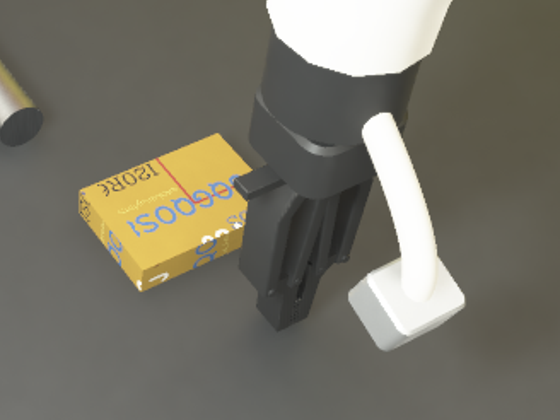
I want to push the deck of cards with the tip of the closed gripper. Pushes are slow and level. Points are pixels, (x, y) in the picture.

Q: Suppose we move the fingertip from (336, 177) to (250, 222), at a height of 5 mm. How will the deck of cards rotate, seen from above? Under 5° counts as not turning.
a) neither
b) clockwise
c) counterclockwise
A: b
